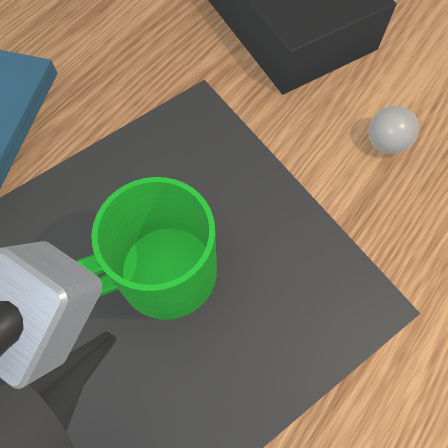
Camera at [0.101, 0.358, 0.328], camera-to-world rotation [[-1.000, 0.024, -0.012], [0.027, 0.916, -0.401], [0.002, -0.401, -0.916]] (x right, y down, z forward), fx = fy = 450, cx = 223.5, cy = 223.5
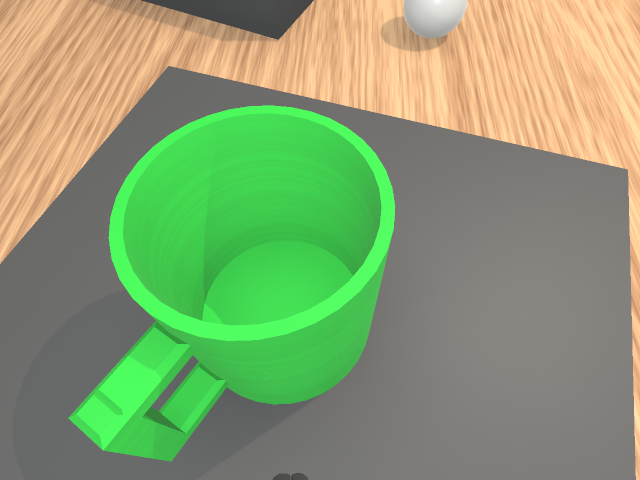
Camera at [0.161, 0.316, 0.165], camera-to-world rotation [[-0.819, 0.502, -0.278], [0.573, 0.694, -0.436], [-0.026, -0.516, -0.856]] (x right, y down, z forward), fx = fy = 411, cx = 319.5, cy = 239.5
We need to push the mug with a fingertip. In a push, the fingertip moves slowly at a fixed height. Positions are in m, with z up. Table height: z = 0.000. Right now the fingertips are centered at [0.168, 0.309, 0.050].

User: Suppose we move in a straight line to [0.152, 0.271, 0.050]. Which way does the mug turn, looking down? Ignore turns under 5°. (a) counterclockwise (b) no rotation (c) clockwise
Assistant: b
